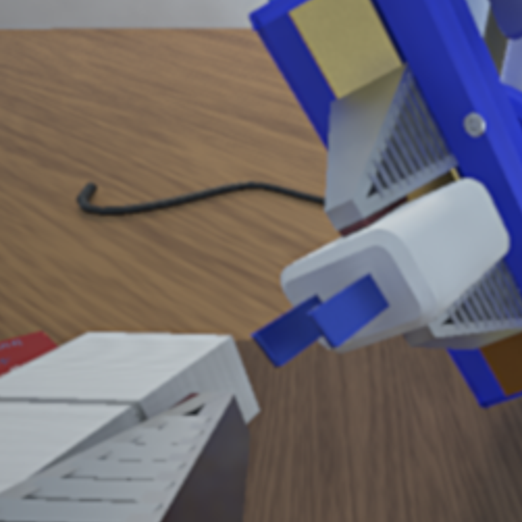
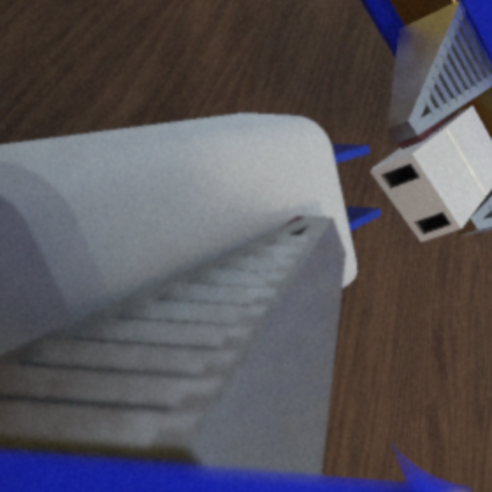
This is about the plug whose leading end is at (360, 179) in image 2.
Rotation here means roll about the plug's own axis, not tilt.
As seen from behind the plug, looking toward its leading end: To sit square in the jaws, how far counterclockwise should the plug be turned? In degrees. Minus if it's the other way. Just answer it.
0

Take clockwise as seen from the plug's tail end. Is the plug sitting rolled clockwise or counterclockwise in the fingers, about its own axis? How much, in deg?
0 deg

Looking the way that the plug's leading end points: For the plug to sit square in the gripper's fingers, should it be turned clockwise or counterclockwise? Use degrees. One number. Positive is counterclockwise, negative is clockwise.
0
